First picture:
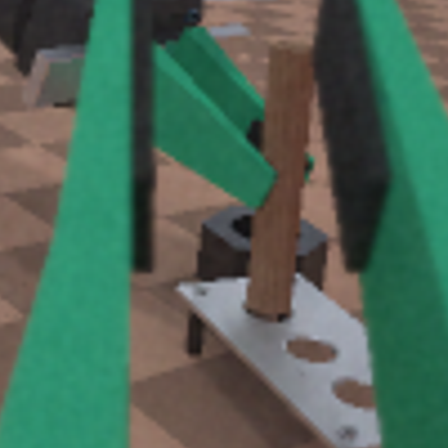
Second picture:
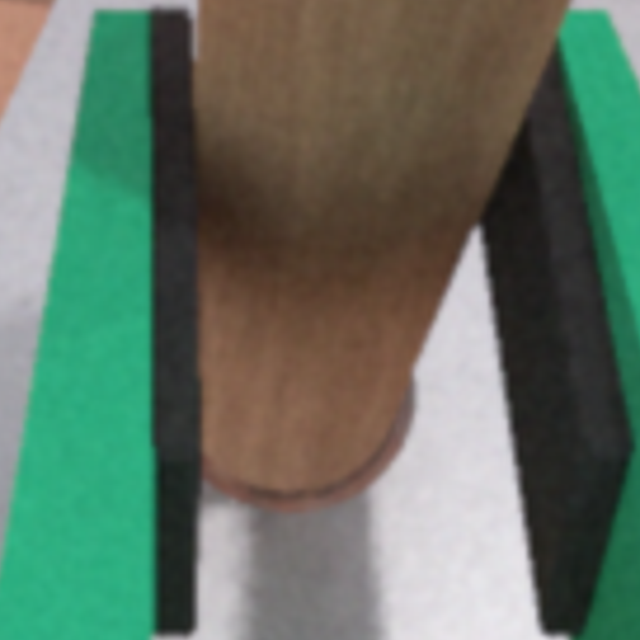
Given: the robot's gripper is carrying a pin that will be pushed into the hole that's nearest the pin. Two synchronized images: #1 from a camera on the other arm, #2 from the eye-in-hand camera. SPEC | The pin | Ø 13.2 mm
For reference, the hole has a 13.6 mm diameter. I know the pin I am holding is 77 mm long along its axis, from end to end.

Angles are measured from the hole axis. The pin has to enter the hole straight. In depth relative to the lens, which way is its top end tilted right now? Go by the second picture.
Toward the lens
